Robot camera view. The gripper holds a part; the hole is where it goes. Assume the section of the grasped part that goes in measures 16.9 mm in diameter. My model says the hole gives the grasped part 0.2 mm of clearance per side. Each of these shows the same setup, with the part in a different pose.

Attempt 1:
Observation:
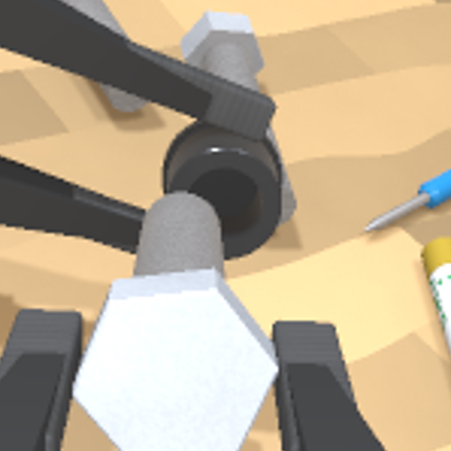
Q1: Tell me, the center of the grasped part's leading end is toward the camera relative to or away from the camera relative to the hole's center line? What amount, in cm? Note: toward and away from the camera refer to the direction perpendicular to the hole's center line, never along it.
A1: Away, 0.34 cm
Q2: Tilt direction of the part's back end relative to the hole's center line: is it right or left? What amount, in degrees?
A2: Right, 0.3°
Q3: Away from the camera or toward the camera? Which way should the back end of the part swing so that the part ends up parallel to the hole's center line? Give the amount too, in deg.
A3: Away, 5.9°

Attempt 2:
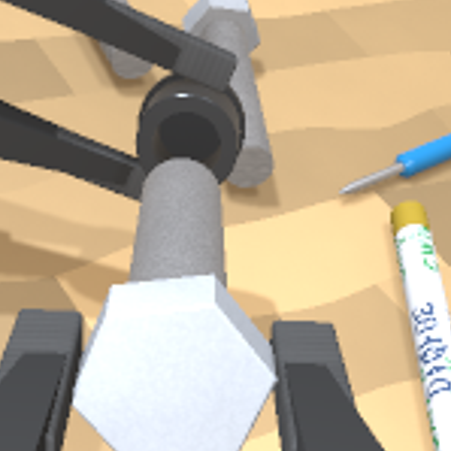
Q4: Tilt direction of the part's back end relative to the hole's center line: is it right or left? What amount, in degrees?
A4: Right, 3.4°

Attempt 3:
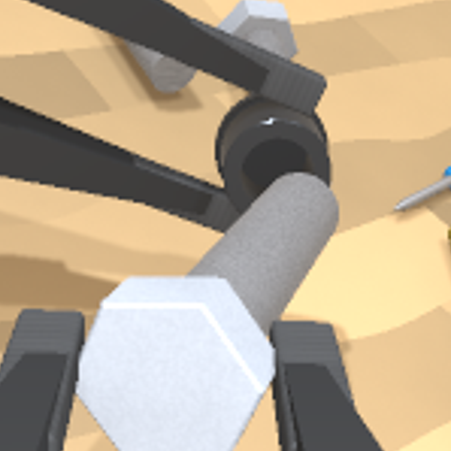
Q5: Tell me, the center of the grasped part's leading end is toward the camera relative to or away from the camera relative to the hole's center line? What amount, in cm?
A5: Away, 0.10 cm
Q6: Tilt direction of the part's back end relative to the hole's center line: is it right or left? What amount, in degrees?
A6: Left, 16.9°
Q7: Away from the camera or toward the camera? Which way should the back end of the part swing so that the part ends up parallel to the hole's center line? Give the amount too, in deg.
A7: Away, 6.6°

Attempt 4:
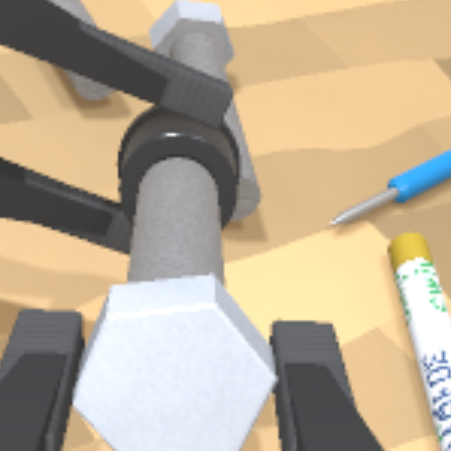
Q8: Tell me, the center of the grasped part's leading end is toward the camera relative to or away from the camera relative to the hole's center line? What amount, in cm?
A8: Toward, 0.02 cm
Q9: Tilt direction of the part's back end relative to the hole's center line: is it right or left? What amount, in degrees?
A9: Right, 0.3°
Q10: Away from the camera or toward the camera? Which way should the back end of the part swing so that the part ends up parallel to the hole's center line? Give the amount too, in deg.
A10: 0.0°

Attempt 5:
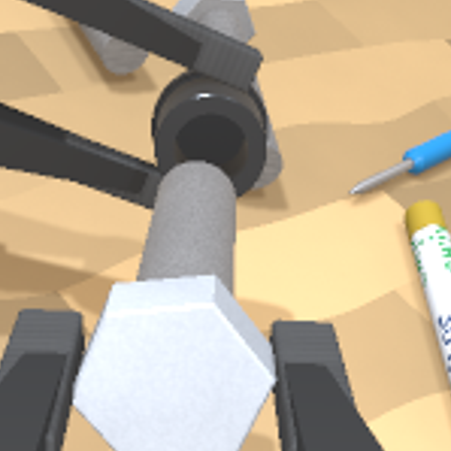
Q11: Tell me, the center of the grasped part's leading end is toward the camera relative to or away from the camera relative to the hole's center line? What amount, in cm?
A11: Away, 0.49 cm
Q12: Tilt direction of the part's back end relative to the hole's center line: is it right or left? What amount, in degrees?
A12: Left, 2.3°
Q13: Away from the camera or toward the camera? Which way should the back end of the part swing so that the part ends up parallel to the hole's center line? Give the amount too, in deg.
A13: Away, 0.7°

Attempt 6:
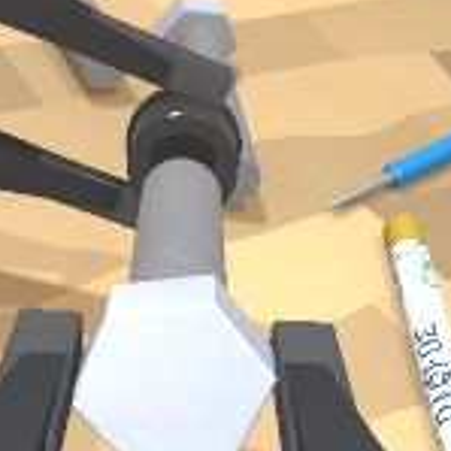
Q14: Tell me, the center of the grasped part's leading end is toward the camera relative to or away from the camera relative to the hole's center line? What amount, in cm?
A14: 0.00 cm
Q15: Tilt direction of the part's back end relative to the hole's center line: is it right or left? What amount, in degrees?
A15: 0.0°
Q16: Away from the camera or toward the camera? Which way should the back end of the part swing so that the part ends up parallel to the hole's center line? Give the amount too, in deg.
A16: 0.0°

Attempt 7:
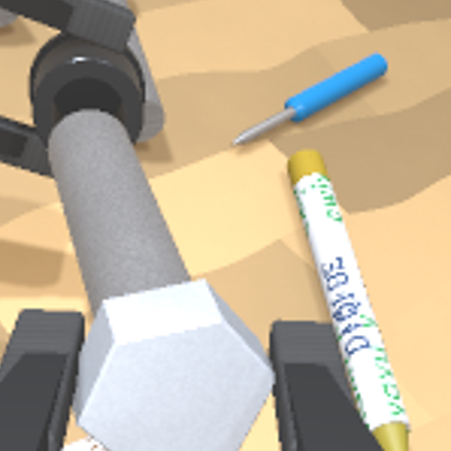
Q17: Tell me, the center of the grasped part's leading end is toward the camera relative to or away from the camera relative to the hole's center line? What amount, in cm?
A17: Toward, 0.26 cm
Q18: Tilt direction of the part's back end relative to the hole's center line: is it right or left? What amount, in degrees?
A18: Right, 7.5°
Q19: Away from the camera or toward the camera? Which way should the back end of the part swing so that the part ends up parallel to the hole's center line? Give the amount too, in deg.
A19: Toward, 4.8°

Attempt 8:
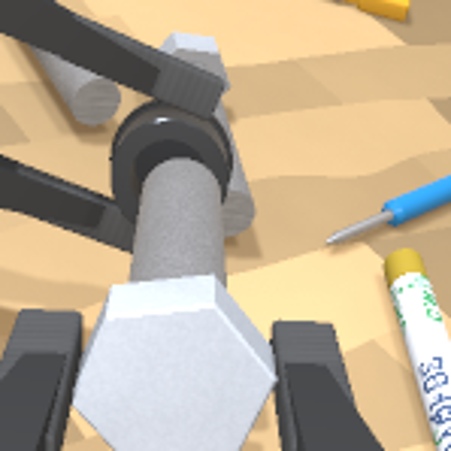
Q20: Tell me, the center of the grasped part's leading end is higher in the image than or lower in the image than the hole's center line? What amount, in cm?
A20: Lower, 0.28 cm
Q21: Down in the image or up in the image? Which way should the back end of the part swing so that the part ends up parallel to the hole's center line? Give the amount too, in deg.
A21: Up, 5.1°
